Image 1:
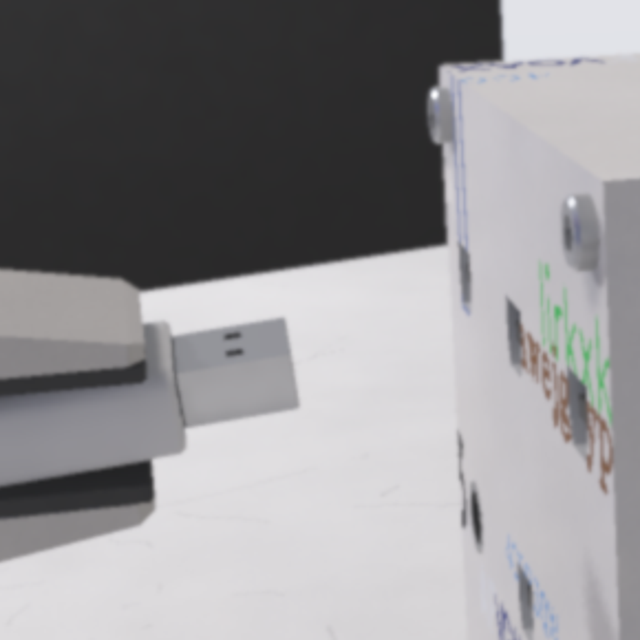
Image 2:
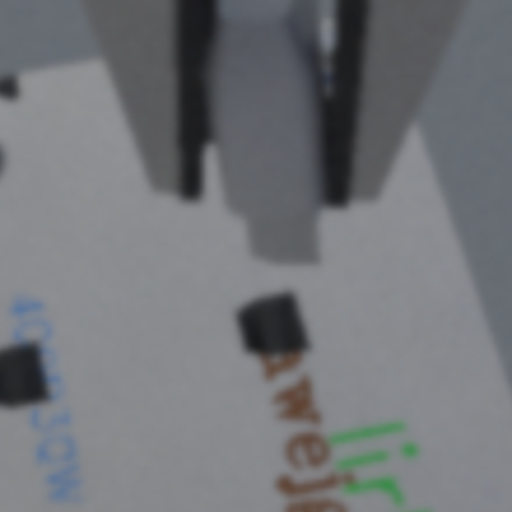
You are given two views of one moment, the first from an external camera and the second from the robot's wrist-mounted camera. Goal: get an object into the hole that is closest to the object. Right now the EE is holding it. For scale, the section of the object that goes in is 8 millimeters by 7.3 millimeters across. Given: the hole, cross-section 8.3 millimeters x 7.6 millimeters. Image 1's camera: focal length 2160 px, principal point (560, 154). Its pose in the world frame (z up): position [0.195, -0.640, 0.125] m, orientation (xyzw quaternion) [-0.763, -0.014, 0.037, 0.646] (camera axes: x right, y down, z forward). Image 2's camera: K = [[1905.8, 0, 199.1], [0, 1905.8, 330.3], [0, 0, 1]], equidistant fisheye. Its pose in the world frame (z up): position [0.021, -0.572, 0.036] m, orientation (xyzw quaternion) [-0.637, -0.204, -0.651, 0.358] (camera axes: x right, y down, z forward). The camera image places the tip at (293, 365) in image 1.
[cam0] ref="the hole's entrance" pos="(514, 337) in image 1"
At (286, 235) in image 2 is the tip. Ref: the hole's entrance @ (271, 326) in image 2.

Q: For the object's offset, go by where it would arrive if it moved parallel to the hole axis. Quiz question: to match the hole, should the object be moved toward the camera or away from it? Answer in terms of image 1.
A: Away from it

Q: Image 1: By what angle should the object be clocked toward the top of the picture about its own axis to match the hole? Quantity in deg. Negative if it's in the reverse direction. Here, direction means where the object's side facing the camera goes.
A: +15

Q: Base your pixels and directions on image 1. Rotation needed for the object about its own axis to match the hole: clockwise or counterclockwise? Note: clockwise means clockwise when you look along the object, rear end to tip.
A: Counterclockwise

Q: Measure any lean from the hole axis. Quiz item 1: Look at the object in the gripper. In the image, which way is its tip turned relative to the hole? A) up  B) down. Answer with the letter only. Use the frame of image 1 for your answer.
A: A

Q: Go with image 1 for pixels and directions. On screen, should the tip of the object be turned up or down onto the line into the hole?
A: down

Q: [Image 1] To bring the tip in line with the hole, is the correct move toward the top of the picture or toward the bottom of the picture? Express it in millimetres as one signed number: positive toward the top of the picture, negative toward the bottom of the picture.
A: +0.8

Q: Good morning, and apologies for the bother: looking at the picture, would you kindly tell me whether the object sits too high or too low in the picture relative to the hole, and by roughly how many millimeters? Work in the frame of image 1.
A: Too low, by 0.8 mm

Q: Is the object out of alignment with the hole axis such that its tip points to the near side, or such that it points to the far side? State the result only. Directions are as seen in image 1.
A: Near side

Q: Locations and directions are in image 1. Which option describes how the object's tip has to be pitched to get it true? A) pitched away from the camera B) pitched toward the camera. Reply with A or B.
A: A
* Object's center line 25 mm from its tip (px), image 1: (51, 406)
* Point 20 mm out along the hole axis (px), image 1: (330, 354)
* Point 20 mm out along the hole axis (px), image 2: (276, 229)
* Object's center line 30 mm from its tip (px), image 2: (262, 47)
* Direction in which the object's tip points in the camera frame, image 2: [0.11, 0.53, 0.84]
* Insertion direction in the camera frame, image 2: [0.01, 0.51, 0.86]
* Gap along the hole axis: 24.2 mm
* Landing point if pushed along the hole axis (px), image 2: (279, 352)
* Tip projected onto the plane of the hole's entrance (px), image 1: (521, 344)

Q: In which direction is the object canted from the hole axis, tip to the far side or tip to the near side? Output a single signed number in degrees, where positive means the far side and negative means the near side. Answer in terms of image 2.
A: -1
